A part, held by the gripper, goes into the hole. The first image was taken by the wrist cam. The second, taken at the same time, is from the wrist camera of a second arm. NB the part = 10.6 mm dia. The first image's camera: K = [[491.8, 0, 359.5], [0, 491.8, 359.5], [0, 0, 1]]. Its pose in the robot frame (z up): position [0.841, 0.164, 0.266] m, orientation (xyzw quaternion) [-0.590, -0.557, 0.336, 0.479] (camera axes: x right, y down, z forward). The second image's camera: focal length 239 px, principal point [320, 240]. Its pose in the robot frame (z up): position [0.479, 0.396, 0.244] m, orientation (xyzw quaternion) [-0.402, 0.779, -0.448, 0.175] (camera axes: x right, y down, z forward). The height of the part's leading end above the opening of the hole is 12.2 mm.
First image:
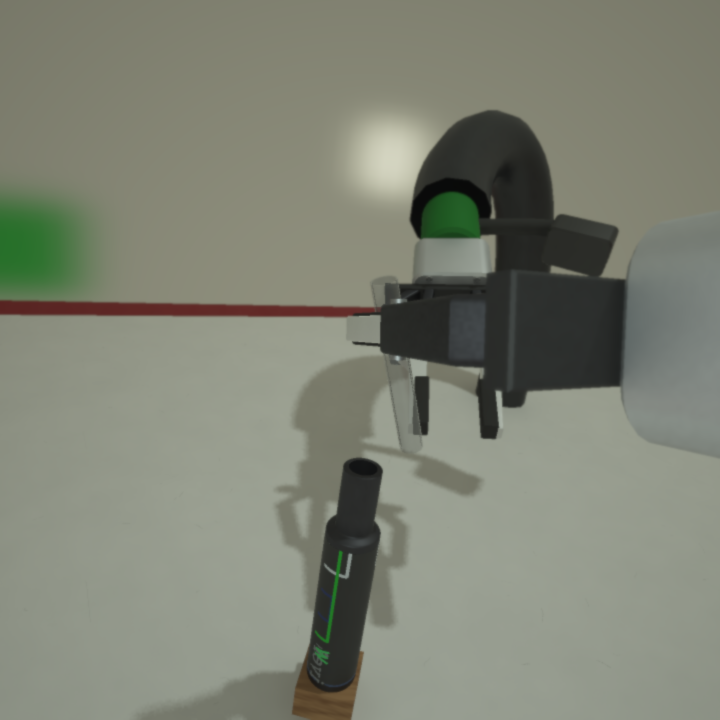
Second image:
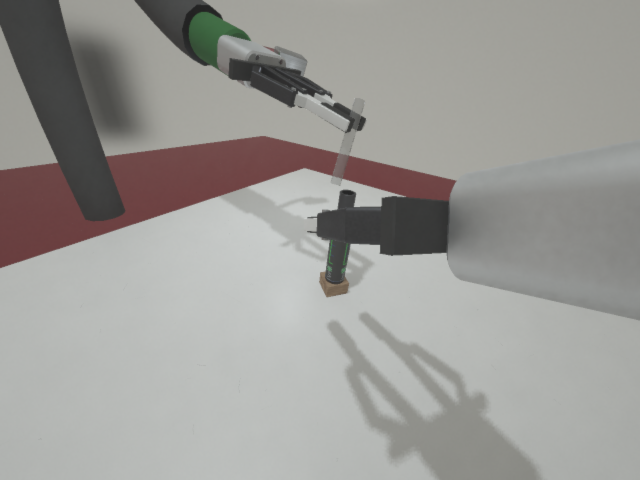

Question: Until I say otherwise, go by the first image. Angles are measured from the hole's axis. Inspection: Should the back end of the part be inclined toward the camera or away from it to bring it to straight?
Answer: The back end should be inclined 12° away from the camera.
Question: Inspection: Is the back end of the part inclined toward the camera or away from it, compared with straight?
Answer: The back end is inclined 12° toward the camera.
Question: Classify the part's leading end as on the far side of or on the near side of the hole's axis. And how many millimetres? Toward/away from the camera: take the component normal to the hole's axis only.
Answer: far side, 6 mm
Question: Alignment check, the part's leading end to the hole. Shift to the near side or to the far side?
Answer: near side
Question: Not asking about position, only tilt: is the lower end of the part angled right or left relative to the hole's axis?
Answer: right
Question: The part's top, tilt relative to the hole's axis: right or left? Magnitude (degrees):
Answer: left, 17°
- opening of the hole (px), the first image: [363, 467]
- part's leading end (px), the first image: [411, 446]
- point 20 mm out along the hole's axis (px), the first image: [369, 428]
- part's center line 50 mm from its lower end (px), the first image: [395, 349]
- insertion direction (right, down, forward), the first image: [-0.14, 0.94, 0.32]
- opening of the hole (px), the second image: [348, 192]
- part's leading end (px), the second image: [335, 184]
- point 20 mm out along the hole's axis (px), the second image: [350, 174]
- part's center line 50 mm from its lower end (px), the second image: [350, 133]
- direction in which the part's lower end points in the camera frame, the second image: [-0.27, 0.93, 0.25]
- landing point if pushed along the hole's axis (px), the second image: [333, 195]
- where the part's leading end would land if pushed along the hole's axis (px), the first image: [406, 469]
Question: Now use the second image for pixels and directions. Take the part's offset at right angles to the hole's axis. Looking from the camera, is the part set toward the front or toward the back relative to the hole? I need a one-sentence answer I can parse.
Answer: It is set toward the front.
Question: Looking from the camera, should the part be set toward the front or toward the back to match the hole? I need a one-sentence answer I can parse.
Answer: It should be set toward the back.
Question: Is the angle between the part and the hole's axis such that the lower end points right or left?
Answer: left
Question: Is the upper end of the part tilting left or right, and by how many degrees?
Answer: Right, 9 degrees
